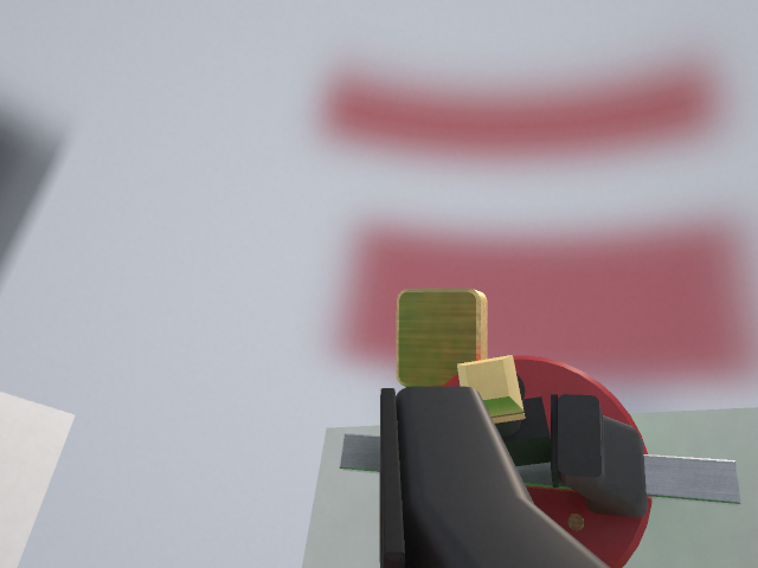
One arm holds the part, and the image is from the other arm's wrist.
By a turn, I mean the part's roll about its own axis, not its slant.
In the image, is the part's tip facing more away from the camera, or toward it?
Toward
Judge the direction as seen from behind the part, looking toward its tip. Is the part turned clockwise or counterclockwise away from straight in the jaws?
Clockwise
